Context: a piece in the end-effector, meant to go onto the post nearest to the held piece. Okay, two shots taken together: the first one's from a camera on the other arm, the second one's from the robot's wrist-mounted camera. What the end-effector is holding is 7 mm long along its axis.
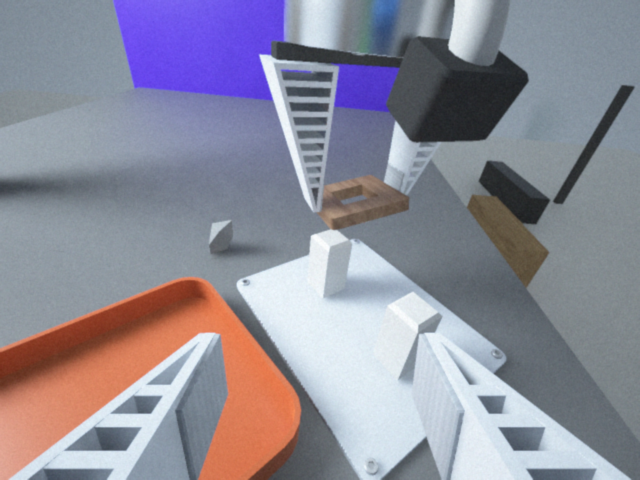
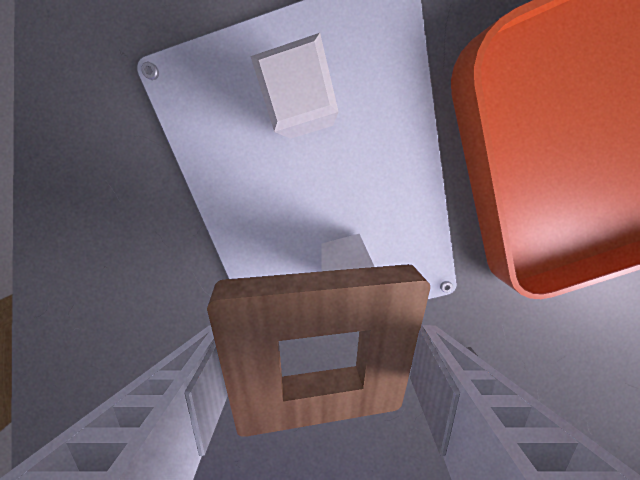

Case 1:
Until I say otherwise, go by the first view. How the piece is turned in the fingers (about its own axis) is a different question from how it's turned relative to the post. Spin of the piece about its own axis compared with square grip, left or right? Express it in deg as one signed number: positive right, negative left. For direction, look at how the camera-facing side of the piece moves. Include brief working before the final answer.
Across its leading end, its midline runs from (317, 214) to (388, 195)
Square in the fingers, that would run from (318, 214) to (388, 195)
So it's rolled about 1° left
So: -1
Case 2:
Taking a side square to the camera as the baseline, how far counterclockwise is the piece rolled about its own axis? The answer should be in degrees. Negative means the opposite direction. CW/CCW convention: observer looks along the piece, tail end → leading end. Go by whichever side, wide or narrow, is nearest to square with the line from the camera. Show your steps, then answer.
Across its leading end, its midline runs from (317, 214) to (388, 195)
Square to the camera, that would run from (316, 208) to (394, 201)
So it's rolled about 23° counterclockwise
So: 23
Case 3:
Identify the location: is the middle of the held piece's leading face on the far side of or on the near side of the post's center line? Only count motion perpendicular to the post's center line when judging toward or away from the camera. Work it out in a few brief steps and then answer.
The first view: leading end at (354, 204), post at (332, 237)
The second view: leading end at (319, 344), post at (355, 300)
Let g be the gap along the axis, d the offset away from the first view's camera, and s the offset to the right in the first view
s ≈ 10.4 mm
In the first view it looks 20.5 mm out along the axis: 0.83 g + 0.56 d - 0.02 s = 20.5
In the second view it looks -11.4 mm across the axis (right is positive): -0.65 d - 0.76 s = -11.4
Solving: g = 21.3 mm, d = 5.4 mm
So: Far side
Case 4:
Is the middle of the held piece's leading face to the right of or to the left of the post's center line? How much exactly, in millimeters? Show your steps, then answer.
Leading end at (354, 204), post at (332, 237)
Gap along the axis ≈ 21.4 mm
Pushed straight on, it lands at (349, 234)
Its miss has a component of 16.7 px right
Scale that way ≈ 1.6 px/mm
Offset = 16.7 / 1.6 = 10.4 mm
So: Right, 10.4 mm
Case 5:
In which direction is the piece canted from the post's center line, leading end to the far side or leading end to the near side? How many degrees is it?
Near side, 3°
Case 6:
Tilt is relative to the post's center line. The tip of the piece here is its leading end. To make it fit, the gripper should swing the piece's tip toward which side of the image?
Left
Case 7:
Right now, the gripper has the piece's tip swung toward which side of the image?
Right
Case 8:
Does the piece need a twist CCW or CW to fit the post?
It needs a 16° twist CCW.
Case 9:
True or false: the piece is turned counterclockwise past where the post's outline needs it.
False
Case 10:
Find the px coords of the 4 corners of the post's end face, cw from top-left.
(315, 234), (334, 228), (348, 239), (329, 246)
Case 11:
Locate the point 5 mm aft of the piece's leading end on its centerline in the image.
(353, 197)
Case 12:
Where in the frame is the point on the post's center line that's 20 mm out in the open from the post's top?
(335, 208)
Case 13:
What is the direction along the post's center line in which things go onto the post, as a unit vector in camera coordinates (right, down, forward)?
[-0.08, 0.82, 0.57]
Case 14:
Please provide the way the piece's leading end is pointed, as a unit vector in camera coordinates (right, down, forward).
[0.12, 0.85, 0.51]
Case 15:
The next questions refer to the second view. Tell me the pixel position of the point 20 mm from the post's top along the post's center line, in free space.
(363, 340)
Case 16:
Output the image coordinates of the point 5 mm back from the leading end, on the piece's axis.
(323, 360)
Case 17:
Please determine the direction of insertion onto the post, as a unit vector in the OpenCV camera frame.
[0.00, -0.33, 0.94]
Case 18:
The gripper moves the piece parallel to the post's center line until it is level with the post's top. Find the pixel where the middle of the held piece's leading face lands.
(320, 300)
